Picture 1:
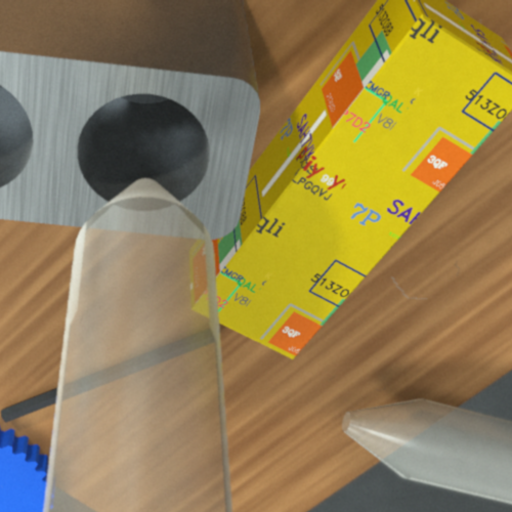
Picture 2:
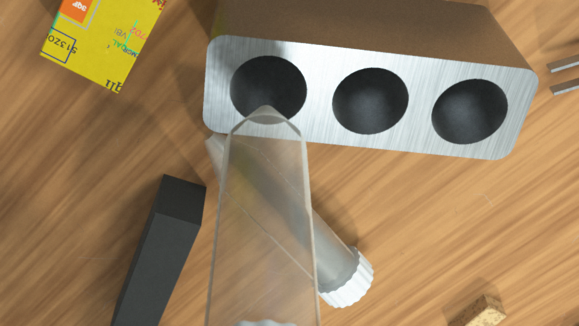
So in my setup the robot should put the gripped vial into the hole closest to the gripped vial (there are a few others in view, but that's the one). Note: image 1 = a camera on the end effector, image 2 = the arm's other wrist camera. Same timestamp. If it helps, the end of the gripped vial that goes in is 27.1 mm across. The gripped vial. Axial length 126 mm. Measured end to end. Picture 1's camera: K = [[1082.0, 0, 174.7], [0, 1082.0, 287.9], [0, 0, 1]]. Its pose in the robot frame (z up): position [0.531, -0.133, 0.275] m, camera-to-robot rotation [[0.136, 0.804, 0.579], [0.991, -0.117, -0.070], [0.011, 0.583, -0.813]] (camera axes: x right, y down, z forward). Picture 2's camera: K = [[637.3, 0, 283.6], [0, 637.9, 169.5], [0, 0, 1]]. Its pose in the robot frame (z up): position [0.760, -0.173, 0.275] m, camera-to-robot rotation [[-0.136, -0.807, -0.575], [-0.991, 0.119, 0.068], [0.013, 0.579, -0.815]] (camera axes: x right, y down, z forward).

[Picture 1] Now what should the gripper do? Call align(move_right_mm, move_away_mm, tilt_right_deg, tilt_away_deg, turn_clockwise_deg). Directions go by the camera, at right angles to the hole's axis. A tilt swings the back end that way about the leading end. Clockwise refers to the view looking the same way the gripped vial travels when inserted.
align(-0.7, 0.0, 0, 0, 0)
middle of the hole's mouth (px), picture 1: (143, 154)
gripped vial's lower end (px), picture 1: (145, 192)
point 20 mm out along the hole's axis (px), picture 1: (142, 200)
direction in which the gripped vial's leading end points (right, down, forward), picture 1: [-0.01, -0.59, 0.81]
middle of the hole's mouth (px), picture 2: (268, 91)
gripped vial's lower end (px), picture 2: (266, 113)
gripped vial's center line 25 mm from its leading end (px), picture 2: (265, 151)
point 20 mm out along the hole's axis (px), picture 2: (268, 118)
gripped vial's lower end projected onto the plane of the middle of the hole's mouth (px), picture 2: (266, 91)
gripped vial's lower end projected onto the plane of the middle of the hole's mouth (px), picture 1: (146, 154)

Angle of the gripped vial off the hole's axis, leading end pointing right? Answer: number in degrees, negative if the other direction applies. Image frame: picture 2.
-0.1
